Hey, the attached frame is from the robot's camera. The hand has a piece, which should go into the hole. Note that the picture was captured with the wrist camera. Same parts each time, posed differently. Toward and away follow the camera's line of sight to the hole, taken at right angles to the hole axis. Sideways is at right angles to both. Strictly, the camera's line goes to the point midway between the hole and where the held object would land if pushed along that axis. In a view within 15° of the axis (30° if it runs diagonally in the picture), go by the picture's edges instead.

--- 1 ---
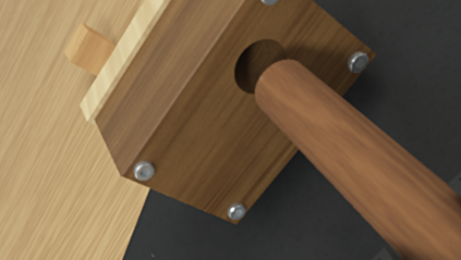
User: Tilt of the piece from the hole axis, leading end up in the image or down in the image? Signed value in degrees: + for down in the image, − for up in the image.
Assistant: 0.0
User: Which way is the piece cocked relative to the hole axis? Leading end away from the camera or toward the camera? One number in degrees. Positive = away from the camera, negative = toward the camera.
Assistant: 0.0
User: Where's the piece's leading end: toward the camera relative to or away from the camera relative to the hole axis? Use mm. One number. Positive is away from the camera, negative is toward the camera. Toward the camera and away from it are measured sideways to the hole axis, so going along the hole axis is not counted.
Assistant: -2.2

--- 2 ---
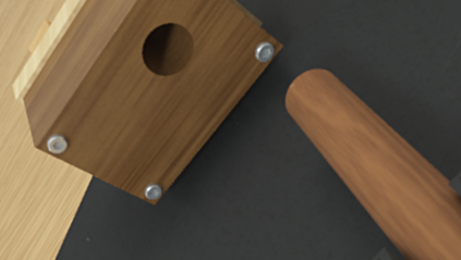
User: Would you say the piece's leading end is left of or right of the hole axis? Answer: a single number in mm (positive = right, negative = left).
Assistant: 21.7
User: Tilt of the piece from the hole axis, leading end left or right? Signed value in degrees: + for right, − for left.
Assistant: 3.5
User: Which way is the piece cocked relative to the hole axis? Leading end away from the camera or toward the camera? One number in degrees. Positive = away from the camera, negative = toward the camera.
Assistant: 7.0
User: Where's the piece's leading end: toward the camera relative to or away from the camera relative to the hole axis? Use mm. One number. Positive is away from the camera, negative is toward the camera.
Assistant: 24.2

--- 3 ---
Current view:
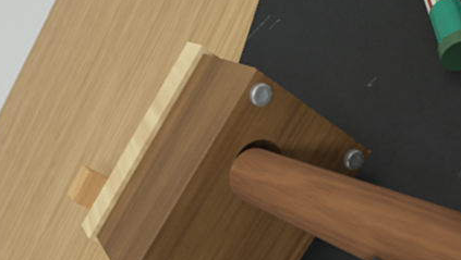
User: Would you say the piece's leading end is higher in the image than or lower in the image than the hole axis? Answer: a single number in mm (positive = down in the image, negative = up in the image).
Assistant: 3.1
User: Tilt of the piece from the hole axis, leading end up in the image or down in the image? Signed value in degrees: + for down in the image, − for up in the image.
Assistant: 5.7
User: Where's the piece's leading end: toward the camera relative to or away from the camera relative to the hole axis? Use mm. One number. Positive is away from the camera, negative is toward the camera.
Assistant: -2.8

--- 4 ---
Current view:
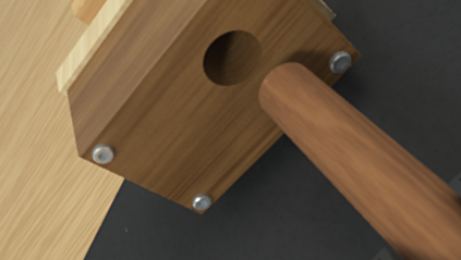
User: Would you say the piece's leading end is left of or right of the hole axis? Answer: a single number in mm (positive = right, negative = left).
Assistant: 7.6
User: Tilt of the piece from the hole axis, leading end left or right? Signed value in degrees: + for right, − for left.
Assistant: -7.3
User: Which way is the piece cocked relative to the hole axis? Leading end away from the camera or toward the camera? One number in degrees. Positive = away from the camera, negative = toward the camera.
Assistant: 2.8
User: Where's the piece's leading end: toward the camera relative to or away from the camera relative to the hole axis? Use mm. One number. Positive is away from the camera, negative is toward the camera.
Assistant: 11.0
